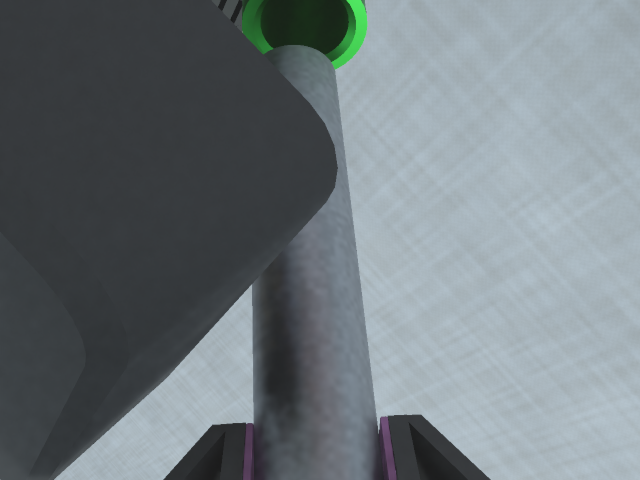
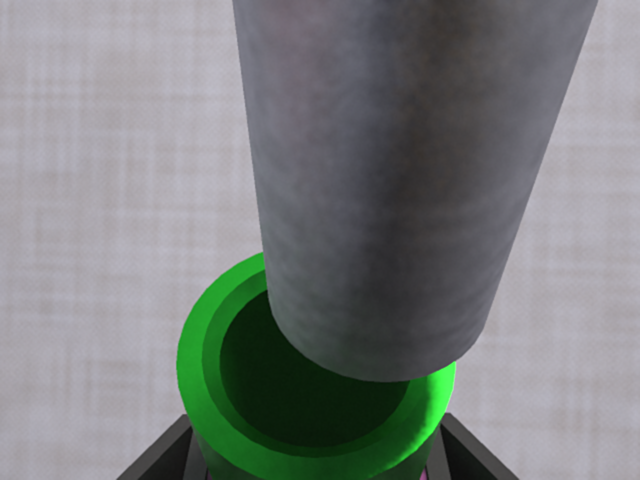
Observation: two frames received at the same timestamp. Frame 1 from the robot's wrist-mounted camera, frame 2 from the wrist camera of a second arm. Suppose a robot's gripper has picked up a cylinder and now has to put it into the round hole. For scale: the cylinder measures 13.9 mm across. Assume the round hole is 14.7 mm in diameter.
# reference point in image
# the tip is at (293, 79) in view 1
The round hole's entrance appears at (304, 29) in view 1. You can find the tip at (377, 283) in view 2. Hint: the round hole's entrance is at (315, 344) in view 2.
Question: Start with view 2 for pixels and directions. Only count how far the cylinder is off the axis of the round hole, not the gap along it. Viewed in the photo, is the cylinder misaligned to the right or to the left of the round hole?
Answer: Right
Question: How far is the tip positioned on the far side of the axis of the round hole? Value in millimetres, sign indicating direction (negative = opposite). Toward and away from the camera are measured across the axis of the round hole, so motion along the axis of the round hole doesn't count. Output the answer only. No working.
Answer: -0.1
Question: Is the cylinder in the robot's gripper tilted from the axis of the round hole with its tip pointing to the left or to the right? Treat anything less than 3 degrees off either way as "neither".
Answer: neither
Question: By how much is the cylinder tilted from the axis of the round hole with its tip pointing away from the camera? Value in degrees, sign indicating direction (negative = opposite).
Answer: -1
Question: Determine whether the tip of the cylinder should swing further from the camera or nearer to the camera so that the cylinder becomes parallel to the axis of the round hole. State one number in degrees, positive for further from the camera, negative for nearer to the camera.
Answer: 1
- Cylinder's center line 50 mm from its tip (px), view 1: (312, 382)
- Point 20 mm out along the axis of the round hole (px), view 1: (309, 119)
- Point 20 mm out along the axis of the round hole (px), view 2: (314, 126)
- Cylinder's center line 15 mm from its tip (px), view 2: (399, 71)
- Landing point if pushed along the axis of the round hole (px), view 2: (369, 350)
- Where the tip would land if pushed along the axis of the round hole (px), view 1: (292, 45)
